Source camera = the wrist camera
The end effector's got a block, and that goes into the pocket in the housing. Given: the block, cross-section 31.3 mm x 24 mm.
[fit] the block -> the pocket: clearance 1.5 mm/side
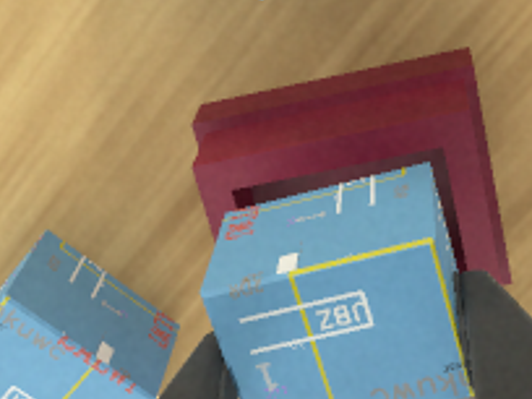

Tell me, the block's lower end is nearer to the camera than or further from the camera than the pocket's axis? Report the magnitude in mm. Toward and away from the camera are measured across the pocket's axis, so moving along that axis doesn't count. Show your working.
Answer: Leading end at (348, 257), pocket at (354, 245)
Gap along the axis ≈ 11.3 mm
Pushed straight in, it lands at (350, 227)
Its miss has a component of 17.5 px nearer to the camera
Scale that way ≈ 5.64 px/mm
Offset = 17.5 / 5.64 = 3.1 mm
Answer: Nearer, 3.1 mm
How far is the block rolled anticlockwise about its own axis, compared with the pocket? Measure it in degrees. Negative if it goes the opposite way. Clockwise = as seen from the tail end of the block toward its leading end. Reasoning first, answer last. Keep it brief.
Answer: Across its leading end, its midline runs from (254, 279) to (444, 234)
Matched to the pocket, that would run from (253, 275) to (445, 238)
So it's rolled about 3° anticlockwise
Answer: +3
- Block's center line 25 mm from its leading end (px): (342, 336)
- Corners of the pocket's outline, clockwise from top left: (230, 190), (443, 146), (473, 298), (273, 335)
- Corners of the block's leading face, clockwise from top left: (231, 214), (426, 165), (461, 299), (276, 342)
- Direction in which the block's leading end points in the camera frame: [0.03, -0.47, 0.88]
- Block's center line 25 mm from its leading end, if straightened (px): (342, 337)
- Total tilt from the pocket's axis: 0°
